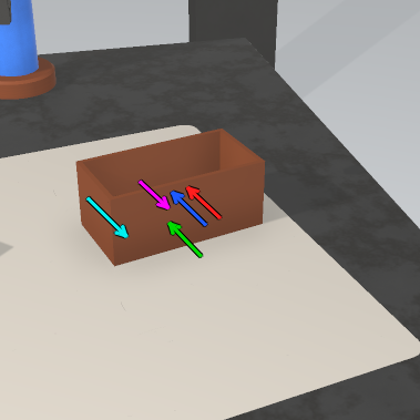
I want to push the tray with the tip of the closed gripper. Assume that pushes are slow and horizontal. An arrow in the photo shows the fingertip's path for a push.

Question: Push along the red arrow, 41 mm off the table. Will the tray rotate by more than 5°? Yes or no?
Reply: Yes
